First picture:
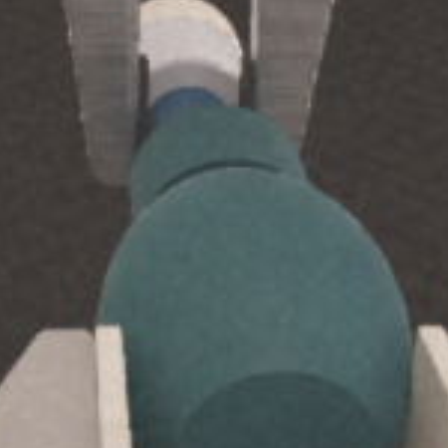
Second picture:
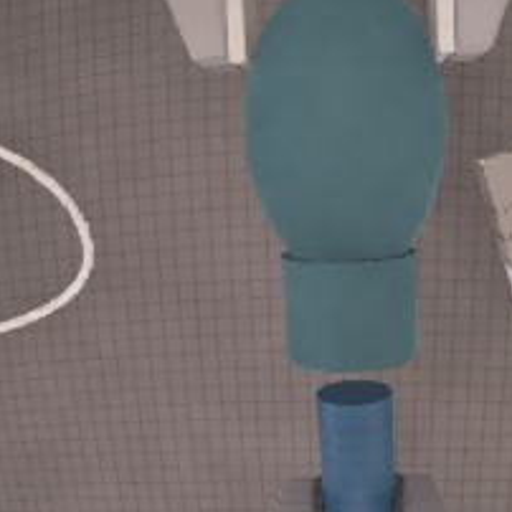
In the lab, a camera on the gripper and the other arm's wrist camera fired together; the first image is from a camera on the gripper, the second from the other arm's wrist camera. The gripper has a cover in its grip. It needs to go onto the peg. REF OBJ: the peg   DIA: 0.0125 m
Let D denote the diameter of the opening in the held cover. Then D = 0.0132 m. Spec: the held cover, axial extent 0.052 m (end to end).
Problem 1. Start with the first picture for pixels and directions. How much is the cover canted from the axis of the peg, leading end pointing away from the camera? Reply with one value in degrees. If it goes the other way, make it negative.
-0.2
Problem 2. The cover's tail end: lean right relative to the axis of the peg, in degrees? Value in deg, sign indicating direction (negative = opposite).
-0.4
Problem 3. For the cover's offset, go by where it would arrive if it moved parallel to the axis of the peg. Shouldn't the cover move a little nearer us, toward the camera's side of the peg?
No
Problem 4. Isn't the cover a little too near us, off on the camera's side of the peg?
Yes
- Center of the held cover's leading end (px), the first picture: (215, 184)
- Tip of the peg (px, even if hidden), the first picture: (206, 212)
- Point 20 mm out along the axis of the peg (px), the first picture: (224, 292)
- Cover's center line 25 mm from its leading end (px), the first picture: (239, 291)
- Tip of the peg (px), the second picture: (354, 391)
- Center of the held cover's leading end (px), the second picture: (352, 353)
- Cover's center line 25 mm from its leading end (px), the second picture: (346, 186)
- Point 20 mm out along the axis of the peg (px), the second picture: (349, 272)
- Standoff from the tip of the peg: 9 mm
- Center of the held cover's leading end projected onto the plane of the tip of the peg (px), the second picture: (354, 409)
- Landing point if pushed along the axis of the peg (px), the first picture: (208, 152)
